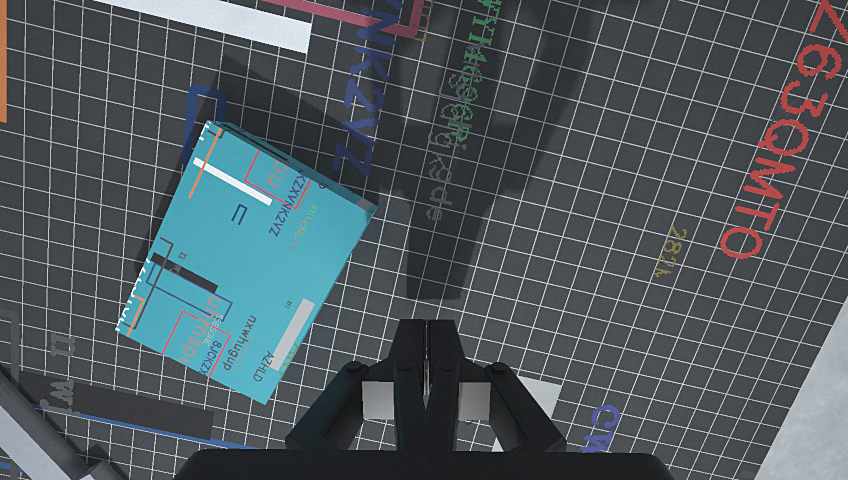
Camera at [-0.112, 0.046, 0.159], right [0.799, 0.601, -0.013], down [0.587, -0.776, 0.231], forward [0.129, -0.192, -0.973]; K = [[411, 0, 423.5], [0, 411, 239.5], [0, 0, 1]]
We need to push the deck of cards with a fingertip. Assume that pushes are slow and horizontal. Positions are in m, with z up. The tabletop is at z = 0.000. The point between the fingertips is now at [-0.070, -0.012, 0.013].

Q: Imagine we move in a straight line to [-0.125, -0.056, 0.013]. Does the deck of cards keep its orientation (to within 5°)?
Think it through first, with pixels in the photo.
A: The push goes from [426, 333] to [245, 336].
In the photo, it goes mostly left.
The center of mass is at [248, 267]. Projected to the push's height, it's at [243, 270].
The push's line passes below the center of mass.
Pushing left, below the center of mass, turns it clockwise.
Answer: No

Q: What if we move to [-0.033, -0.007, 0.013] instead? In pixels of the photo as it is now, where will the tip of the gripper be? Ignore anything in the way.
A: [509, 375]

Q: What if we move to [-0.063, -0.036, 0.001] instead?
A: [405, 368]

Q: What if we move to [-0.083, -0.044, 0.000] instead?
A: [357, 355]
